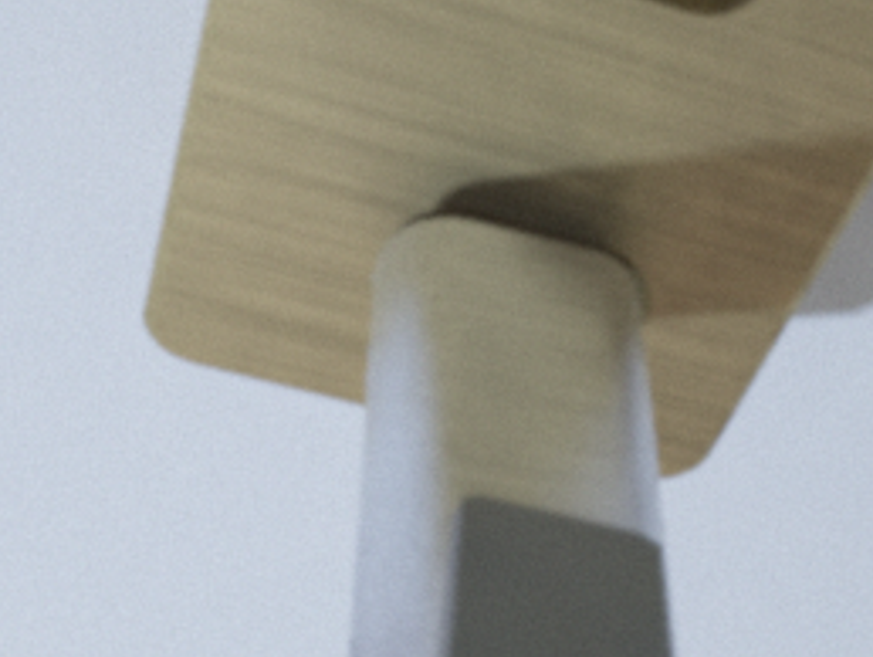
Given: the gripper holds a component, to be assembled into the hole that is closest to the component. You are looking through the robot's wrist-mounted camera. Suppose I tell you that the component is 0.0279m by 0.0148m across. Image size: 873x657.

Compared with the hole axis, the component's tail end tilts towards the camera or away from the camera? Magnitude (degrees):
Away, 0.1°

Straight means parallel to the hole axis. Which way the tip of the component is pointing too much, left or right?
It points too much to the left.

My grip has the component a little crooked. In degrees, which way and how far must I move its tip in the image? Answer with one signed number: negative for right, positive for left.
-3.9°
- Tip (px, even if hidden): [508, 282]

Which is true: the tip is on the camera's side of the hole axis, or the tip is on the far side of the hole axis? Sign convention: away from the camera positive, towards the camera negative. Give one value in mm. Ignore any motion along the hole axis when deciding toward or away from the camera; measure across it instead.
-4

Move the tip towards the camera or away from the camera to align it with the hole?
Away

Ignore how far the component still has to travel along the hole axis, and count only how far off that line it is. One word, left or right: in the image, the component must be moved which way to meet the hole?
right

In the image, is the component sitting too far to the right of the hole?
No
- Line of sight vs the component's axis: 41.0°
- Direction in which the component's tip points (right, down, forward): [-0.06, -0.70, 0.71]
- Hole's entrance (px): [518, 285]
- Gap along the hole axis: 4 mm
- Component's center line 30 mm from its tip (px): [513, 501]

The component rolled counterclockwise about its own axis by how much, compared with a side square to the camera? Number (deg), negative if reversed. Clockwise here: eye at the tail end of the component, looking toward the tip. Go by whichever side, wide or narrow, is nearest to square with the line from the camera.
-18.3
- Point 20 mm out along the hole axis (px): [509, 418]
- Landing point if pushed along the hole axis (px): [510, 259]
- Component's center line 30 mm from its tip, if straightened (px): [491, 499]
